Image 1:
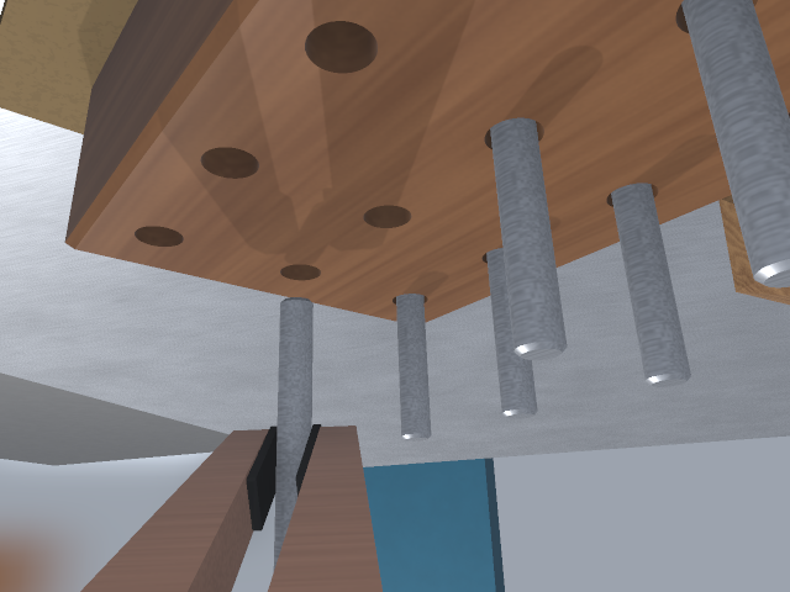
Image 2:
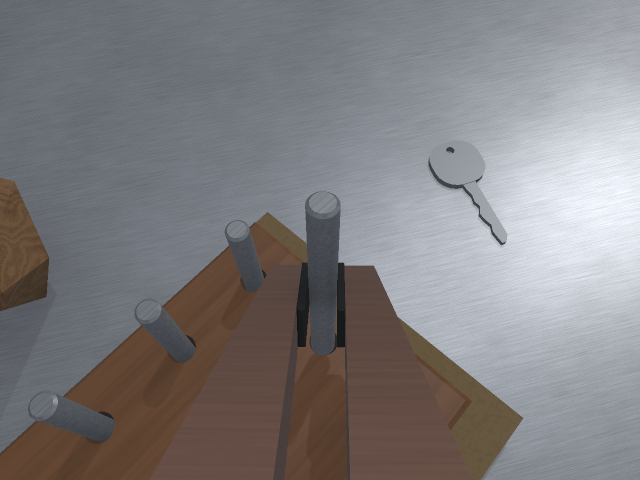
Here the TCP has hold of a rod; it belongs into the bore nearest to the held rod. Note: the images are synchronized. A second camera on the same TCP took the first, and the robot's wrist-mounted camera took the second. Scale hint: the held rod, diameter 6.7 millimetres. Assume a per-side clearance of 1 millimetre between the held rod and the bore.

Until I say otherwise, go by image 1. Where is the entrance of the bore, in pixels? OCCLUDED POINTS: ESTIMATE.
[300, 272]

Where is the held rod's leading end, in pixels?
[296, 300]

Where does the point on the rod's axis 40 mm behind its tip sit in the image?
[293, 506]

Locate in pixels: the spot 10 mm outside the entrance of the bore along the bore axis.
[299, 316]

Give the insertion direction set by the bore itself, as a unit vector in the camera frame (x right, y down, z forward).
[-0.03, -0.93, 0.37]

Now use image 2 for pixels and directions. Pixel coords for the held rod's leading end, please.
[322, 345]

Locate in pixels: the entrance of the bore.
[323, 341]

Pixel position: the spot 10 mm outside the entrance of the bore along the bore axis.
[322, 330]

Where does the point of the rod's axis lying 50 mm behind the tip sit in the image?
[322, 246]

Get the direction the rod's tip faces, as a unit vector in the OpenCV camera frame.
[0.00, 0.59, 0.81]

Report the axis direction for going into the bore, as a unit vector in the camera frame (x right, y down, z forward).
[0.03, 0.48, 0.88]

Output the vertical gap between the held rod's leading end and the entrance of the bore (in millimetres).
7.7 mm

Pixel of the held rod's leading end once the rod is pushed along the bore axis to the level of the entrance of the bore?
[323, 352]

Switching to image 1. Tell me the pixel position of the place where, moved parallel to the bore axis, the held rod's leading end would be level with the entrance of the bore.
[297, 265]

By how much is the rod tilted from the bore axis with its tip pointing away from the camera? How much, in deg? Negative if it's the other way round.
-7

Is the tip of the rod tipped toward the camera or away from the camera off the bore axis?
Toward

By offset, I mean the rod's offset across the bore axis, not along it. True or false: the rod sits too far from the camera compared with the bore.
False

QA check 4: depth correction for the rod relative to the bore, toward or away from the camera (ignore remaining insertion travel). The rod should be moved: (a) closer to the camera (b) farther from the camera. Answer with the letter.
b

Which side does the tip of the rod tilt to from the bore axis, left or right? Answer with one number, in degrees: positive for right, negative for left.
0

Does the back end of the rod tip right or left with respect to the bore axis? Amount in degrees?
0°
